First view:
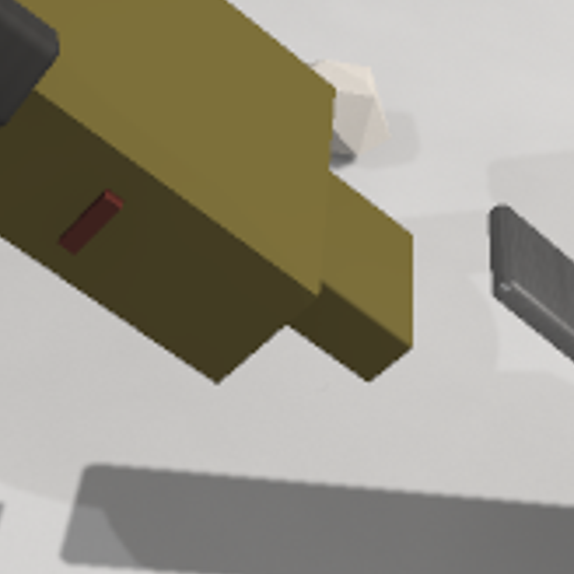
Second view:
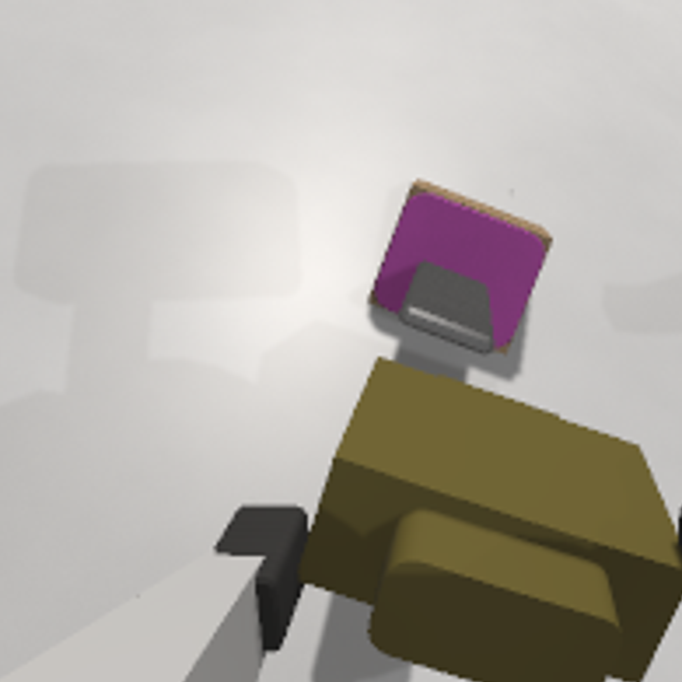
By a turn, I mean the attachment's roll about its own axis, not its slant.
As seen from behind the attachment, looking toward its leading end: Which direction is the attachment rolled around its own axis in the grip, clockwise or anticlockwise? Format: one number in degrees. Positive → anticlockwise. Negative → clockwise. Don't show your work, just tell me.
-20
